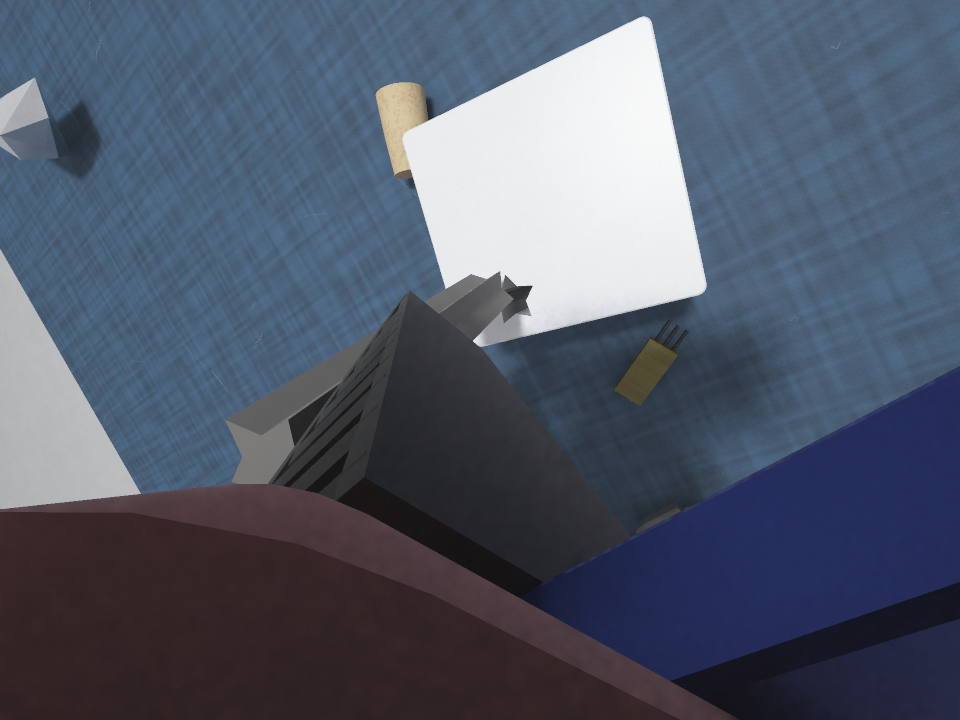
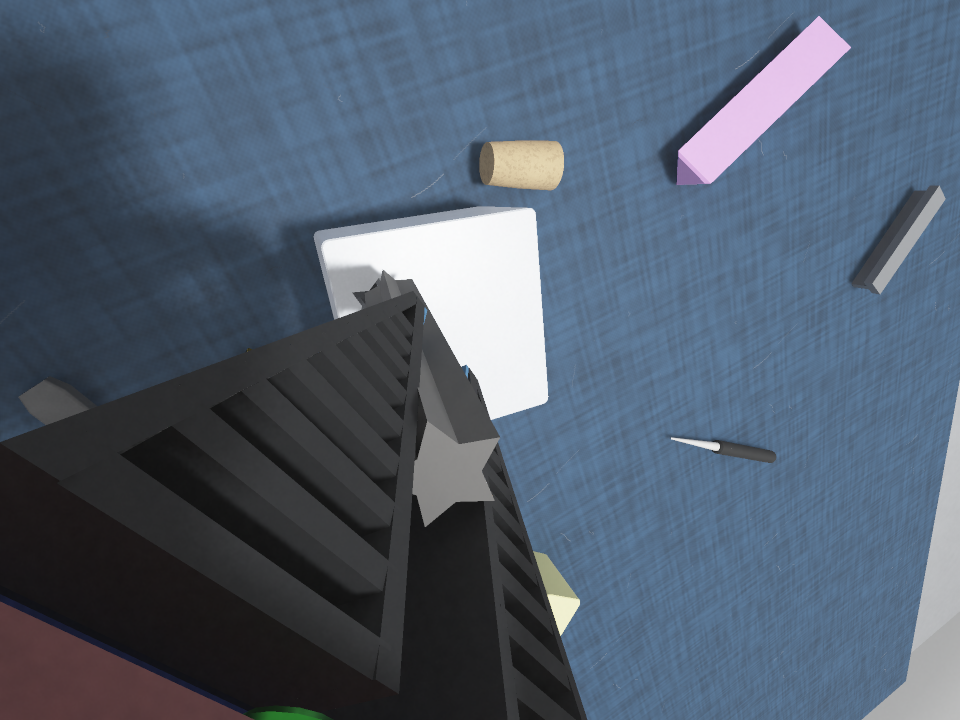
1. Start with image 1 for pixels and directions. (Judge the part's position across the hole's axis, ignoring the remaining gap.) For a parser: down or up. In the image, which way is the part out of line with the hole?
up
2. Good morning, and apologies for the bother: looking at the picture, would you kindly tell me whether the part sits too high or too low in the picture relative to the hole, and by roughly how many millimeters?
Too high, by 4 mm
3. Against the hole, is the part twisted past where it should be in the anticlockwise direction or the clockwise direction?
anticlockwise
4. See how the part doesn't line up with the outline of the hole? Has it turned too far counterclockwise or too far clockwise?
counterclockwise
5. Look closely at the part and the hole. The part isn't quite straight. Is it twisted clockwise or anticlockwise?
anticlockwise
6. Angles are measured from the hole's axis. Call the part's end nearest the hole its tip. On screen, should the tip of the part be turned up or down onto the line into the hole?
down
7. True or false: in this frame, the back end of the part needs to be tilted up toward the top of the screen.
True
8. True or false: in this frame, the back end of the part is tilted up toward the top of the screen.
False
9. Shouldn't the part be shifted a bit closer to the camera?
Yes
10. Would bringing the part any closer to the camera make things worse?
No
